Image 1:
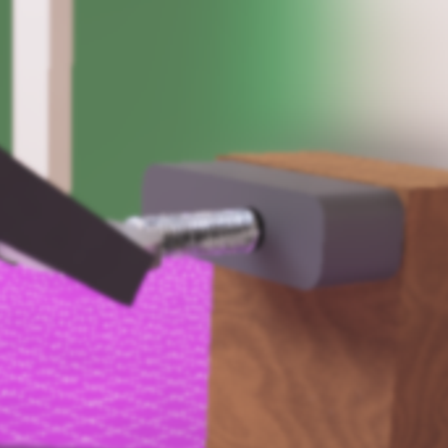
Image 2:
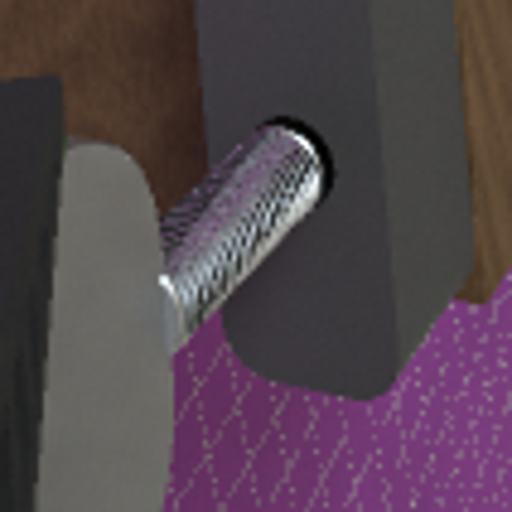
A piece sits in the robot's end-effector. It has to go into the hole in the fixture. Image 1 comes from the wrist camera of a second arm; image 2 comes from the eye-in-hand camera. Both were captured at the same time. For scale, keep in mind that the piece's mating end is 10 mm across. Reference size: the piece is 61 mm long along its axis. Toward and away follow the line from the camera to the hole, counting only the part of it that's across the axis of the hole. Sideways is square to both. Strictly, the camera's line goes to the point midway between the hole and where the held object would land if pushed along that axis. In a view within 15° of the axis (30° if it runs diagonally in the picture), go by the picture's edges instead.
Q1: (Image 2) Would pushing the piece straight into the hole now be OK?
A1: Yes. It's lined up and straight, so push it straight in.
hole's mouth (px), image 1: x=251, y=229
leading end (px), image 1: x=246, y=230
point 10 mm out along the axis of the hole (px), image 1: x=217, y=232
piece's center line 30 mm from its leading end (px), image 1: x=141, y=239
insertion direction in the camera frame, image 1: [0.81, -0.12, 0.57]
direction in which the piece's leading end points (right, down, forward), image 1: [0.81, -0.12, 0.57]
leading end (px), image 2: x=284, y=169
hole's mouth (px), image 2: x=291, y=163
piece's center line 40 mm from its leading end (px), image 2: x=95, y=352
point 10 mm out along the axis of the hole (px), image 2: x=252, y=201
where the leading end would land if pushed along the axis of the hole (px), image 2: x=290, y=163
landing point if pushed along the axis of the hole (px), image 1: x=251, y=230
